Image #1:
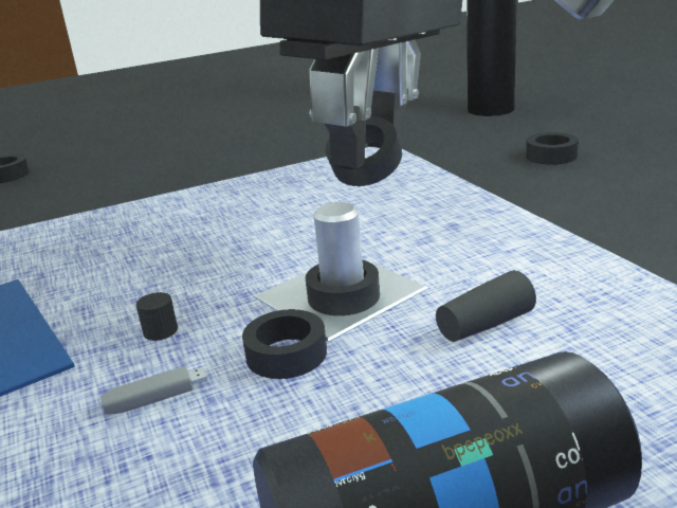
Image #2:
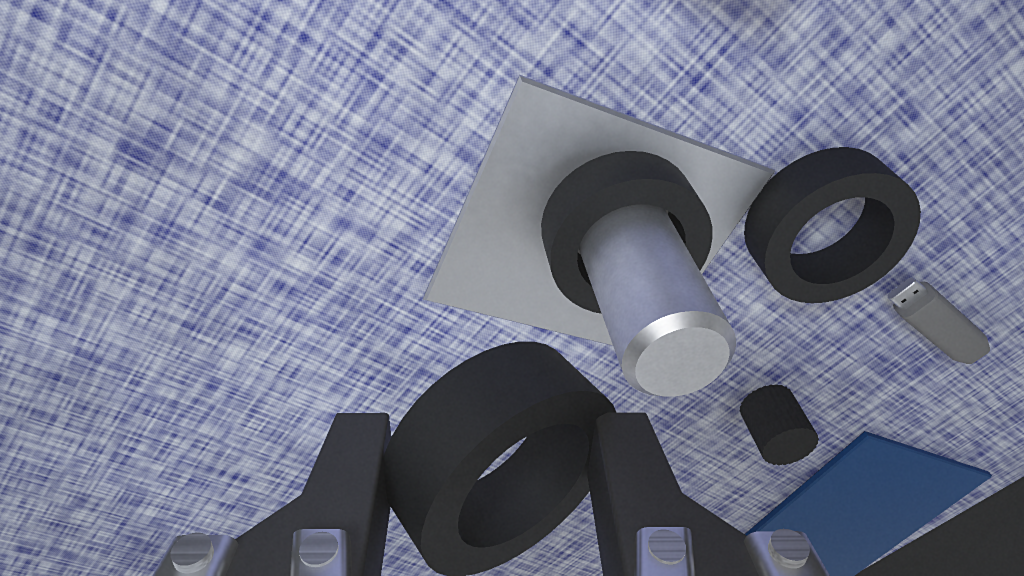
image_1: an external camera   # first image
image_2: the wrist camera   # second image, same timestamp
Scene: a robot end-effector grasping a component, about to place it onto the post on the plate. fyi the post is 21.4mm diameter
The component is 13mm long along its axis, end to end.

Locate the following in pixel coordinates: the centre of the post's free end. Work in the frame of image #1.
[335, 209]

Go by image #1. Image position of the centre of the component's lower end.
[367, 159]

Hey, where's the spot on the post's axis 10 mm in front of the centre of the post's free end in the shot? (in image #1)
[333, 189]

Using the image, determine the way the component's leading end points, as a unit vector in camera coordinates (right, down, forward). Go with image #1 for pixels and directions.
[0.29, 0.60, 0.74]

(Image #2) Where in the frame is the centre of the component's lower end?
[481, 432]

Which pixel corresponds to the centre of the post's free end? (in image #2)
[682, 363]

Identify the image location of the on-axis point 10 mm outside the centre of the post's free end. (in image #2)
[701, 404]

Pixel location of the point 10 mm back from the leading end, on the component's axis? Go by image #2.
[516, 474]

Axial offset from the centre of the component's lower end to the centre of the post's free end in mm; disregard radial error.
11 mm

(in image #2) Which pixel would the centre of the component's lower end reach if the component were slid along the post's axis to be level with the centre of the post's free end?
[475, 381]

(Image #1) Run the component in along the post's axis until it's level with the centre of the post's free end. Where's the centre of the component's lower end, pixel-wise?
[368, 181]

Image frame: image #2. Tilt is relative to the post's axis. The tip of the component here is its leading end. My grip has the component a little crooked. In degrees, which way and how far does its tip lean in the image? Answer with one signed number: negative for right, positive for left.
26°

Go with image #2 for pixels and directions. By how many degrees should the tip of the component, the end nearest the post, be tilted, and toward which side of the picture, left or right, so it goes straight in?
26° to the right

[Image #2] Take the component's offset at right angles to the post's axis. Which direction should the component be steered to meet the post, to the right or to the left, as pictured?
It should be steered to the right.

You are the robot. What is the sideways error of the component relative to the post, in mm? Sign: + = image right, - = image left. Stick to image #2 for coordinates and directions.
-36 mm

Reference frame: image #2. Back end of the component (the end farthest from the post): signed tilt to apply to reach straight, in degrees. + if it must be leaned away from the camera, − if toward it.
-8°

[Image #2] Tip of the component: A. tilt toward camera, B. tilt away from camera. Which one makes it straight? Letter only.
B

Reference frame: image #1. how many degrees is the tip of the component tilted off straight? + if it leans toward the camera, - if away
-25°

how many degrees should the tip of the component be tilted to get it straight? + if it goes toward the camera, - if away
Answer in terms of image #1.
+25°

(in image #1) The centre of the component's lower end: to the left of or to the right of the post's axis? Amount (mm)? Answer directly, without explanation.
17 mm right

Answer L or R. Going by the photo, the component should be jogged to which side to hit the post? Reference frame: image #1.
L
